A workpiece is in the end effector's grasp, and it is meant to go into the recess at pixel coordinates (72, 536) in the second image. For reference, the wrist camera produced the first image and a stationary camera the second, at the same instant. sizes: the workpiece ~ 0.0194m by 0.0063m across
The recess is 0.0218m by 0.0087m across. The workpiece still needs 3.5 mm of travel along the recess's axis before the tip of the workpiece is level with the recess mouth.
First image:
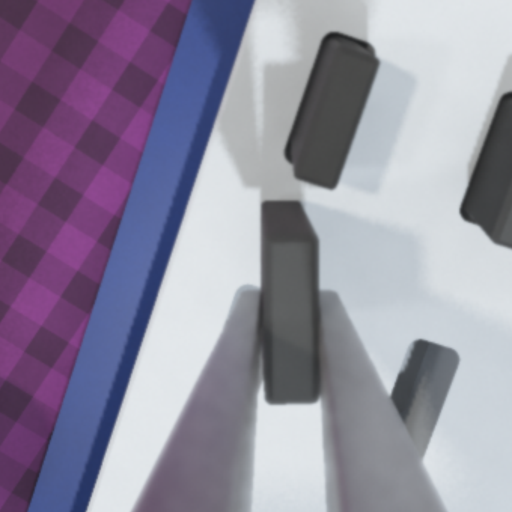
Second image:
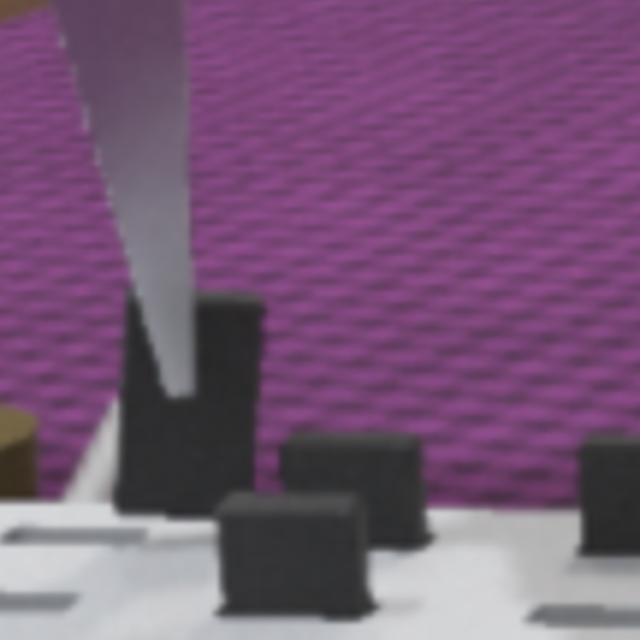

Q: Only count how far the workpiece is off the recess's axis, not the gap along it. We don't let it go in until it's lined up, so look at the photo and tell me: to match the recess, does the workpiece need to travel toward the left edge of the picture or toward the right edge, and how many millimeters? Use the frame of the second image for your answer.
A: Toward the left edge, 15.6 mm

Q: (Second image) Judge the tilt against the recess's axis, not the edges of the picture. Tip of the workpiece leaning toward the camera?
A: No

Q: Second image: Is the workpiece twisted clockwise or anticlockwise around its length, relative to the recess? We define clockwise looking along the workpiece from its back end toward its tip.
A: anticlockwise

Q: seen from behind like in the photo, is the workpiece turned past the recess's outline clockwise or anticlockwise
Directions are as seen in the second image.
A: anticlockwise

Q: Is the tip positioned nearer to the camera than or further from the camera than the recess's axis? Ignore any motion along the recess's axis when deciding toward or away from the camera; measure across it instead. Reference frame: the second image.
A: nearer
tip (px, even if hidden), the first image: [281, 263]
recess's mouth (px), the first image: [244, 351]
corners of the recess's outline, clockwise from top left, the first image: [239, 280], [291, 297], [248, 421], [196, 405]
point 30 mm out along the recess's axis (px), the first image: [234, 462]
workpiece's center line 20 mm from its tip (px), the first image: [287, 294]
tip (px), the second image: [181, 515]
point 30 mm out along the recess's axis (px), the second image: [53, 331]
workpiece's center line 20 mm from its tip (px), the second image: [190, 378]
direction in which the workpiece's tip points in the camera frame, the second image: [-0.06, 0.97, 0.24]
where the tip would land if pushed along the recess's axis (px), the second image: [183, 539]
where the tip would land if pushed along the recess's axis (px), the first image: [281, 255]
